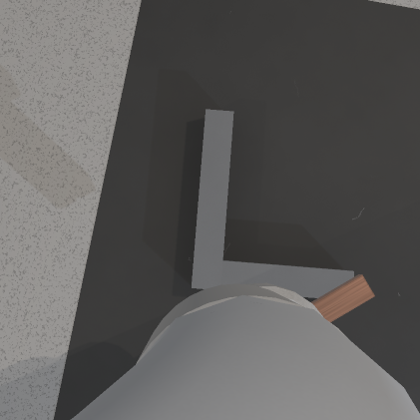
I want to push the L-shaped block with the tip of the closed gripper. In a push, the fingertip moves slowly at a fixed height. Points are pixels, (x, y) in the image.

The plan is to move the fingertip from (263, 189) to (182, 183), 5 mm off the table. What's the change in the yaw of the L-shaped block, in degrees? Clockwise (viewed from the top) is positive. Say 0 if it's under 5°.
-28
